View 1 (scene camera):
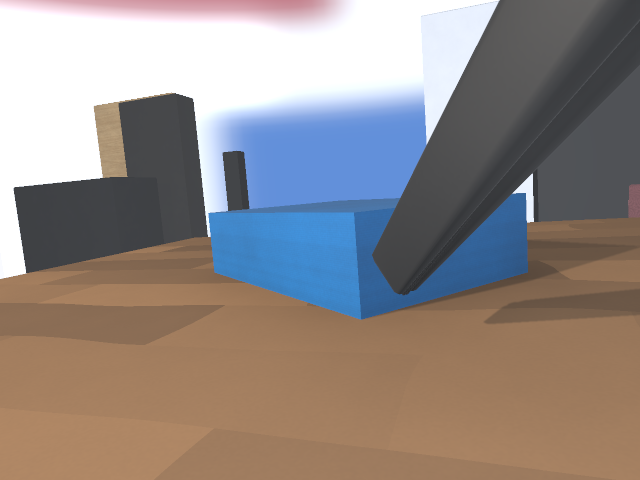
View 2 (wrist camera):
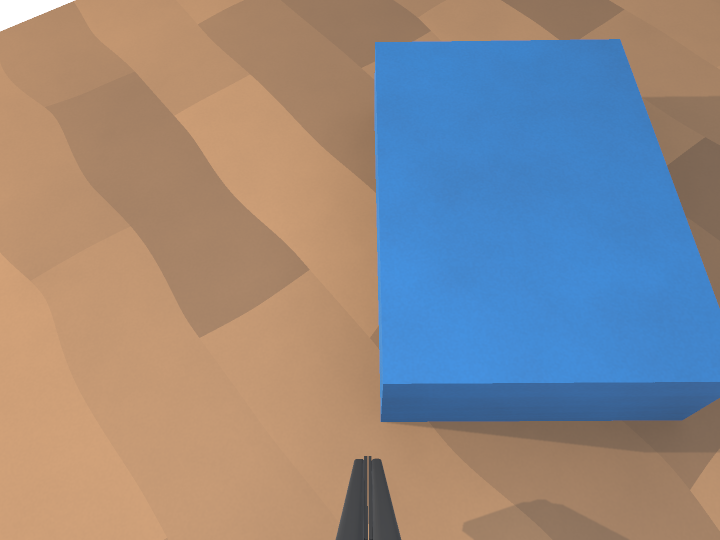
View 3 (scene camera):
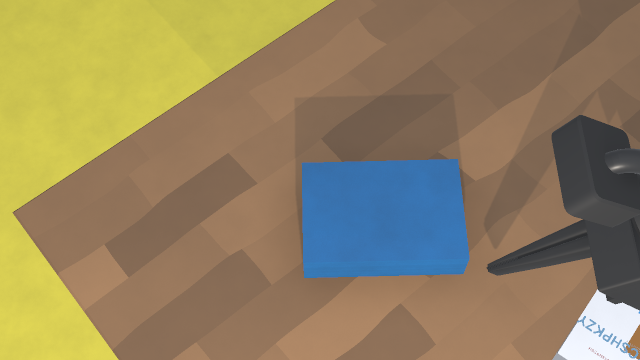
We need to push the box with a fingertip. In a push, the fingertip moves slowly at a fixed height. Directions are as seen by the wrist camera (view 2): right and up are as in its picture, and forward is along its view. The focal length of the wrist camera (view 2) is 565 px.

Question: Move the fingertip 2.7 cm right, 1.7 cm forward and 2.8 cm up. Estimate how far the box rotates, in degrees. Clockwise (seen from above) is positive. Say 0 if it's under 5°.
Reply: 0

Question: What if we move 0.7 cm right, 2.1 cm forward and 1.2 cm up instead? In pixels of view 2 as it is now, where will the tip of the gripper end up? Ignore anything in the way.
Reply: (392, 405)
